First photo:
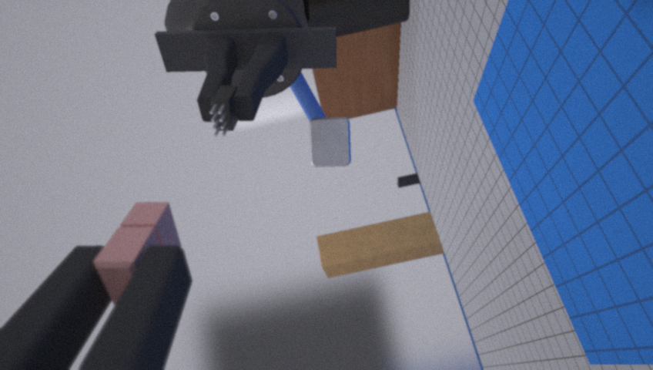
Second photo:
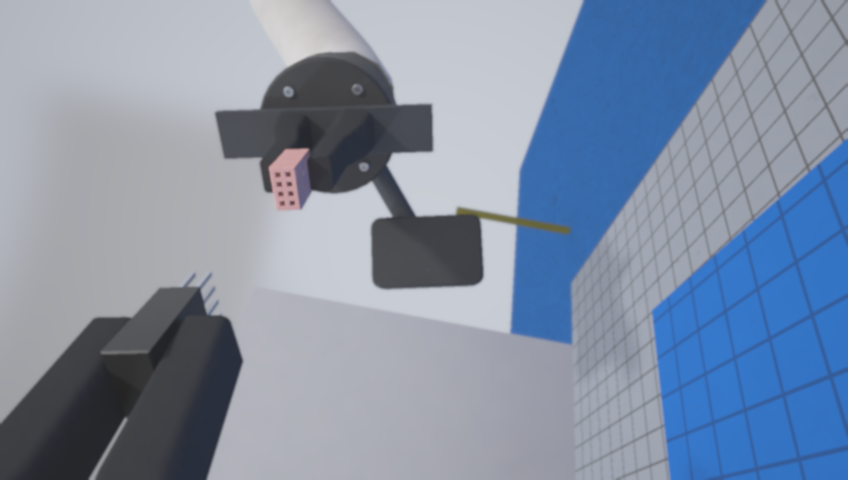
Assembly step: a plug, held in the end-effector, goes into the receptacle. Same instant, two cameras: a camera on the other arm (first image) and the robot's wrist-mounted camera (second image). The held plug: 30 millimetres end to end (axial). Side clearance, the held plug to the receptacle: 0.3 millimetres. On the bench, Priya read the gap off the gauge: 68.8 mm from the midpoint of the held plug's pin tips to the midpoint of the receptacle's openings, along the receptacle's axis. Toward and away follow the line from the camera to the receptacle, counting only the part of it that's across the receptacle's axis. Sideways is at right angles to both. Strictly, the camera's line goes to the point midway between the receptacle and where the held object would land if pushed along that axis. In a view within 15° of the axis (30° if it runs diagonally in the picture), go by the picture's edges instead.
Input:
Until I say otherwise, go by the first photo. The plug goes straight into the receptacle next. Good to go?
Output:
Yes. It's lined up and straight, so slide it straight in.
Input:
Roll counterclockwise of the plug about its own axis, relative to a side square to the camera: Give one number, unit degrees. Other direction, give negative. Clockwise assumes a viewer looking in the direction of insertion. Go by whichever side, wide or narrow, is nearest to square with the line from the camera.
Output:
-35
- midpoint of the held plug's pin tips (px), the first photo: [217, 124]
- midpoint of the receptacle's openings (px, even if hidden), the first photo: [160, 224]
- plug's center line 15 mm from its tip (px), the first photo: [225, 111]
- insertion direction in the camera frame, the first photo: [0.00, 0.54, -0.84]
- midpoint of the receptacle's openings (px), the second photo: [285, 189]
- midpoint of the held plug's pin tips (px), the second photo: [206, 294]
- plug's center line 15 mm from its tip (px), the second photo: [176, 335]
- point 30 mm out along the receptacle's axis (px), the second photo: [259, 224]
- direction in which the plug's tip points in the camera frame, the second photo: [0.00, -0.43, 0.90]
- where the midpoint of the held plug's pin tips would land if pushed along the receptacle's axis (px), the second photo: [284, 189]
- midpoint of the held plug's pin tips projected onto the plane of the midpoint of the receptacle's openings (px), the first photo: [159, 224]
